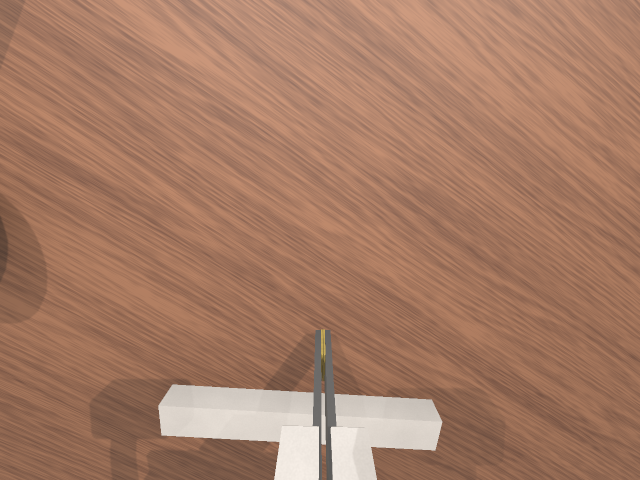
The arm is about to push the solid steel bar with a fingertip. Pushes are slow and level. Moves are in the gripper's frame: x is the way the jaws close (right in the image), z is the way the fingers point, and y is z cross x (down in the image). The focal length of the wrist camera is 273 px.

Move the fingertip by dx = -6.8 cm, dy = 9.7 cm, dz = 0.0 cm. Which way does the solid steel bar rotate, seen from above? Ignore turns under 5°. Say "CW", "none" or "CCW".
CCW

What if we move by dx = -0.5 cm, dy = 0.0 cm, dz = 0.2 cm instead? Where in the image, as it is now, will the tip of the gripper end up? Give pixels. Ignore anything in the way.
(313, 338)

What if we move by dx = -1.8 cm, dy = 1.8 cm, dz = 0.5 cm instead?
(293, 360)
